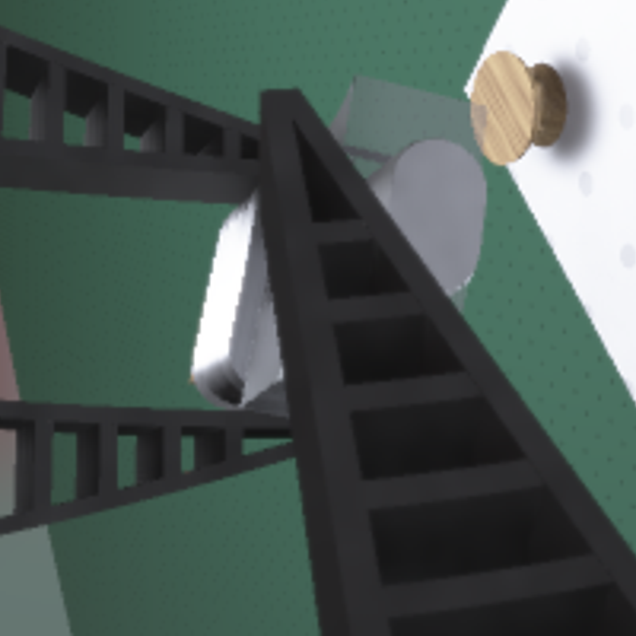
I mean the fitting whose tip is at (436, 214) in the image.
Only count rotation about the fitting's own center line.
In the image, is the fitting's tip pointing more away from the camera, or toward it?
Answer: Toward
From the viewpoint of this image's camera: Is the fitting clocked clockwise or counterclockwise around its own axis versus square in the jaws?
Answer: Clockwise
